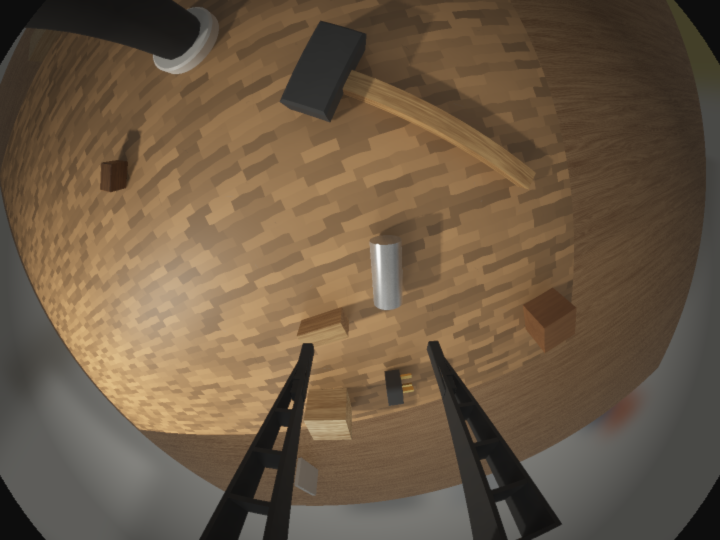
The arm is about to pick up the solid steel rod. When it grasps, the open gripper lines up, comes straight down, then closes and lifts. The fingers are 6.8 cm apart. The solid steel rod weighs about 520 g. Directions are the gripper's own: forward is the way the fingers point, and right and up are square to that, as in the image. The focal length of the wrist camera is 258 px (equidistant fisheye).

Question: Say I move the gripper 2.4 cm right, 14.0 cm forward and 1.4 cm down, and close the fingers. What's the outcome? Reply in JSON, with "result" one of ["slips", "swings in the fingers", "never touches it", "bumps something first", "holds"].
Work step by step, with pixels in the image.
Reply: Open fingertips: (355, 271) and (417, 271)
Their height above the table: 1.7 cm
Way in: clear.
The fingers overlap it by 1.6 cm from their tips.
Width at the pads: 3.3 cm
Once gripped, the pads press on it about 5° from head-on.
Weight: about 520 g
Center of mass: (387, 272), 0.2 cm horizontally from the middle of where it's gripped
The pads can hold that.
Answer: {"result": "holds"}
